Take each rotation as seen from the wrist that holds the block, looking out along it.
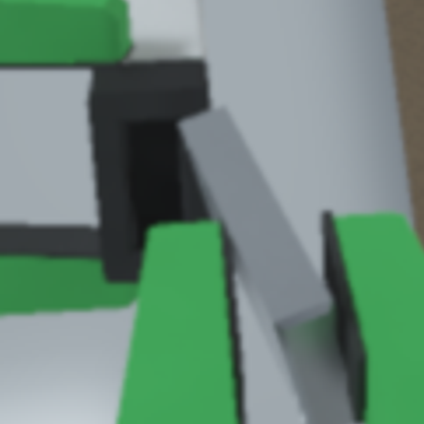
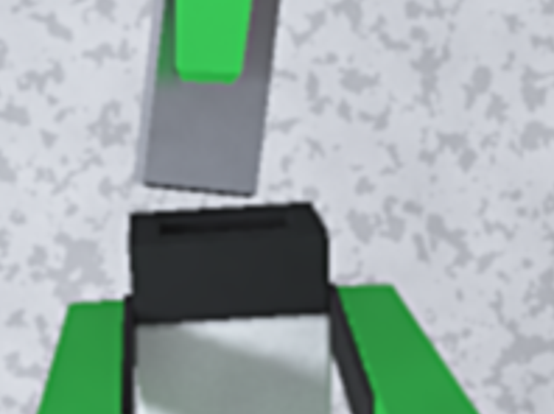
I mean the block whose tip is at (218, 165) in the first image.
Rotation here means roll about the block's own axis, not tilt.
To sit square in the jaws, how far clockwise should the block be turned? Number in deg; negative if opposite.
13
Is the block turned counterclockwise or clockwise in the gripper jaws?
Counterclockwise
